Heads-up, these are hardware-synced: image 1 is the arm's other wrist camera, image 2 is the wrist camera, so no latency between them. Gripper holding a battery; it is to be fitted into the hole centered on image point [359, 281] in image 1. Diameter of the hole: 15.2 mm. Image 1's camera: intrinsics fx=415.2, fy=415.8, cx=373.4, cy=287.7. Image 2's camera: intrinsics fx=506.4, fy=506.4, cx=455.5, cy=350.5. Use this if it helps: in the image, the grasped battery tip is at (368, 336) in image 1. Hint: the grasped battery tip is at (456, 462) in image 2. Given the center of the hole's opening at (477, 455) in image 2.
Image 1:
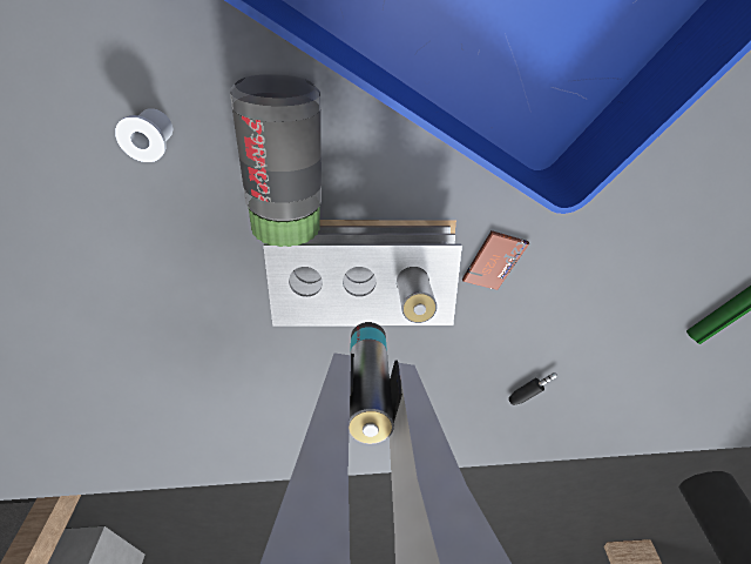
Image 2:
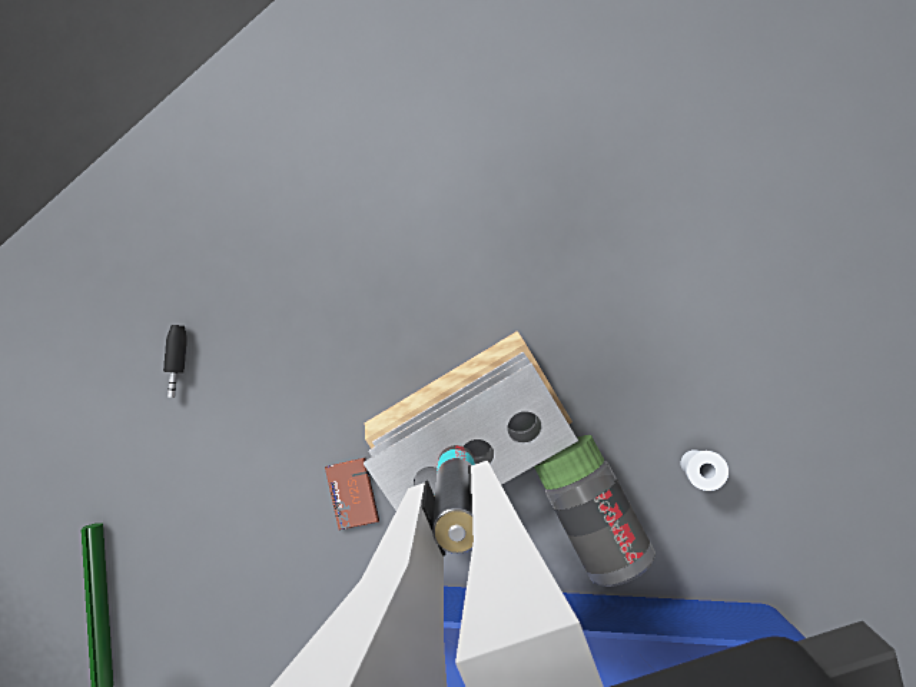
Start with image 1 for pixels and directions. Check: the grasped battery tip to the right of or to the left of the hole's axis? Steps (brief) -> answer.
Tip at (368, 336), hole at (359, 281)
Gap along the axis ≈ 26.5 mm
Pushed straight in, it lands at (367, 305)
Its miss has a component of 8.0 px right
Scale that way ≈ 2.18 px/mm
Offset = 8.0 / 2.18 = 3.7 mm
Answer: right
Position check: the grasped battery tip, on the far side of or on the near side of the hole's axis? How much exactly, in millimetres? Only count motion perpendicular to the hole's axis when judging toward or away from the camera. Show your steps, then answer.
Image 1: tip at (368, 336), hole at (359, 281)
Image 2: tip at (456, 462), hole at (477, 455)
Let g be the gap along the axis, d the offset away from image 1's camera, and s the offset to the right in image 1
s ≈ 3.7 mm
In image 1 it looks 22.2 mm out along the axis: 0.43 g + 0.9 d - 0.02 s = 22.2
In image 2 it looks 1.6 mm out along the axis: 0.39 g - 0.84 d + 0.39 s = 1.6
Solving: g = 26.5 mm, d = 12.1 mm
Answer: 12.1 mm to the far side
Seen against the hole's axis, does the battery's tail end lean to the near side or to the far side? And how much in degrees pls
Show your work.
If it were straight, the battery would be seen about 33° from end-on
It's seen about 33° from end-on
Its tail end leans 33 - 33 = 0°
Answer: 0°
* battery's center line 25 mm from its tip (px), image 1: (369, 375)
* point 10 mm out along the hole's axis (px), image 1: (359, 292)
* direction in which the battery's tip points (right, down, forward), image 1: [-0.03, -0.45, 0.89]
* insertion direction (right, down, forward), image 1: [-0.03, -0.45, 0.89]
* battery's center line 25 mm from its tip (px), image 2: (456, 492)
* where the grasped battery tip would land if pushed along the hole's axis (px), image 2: (455, 437)
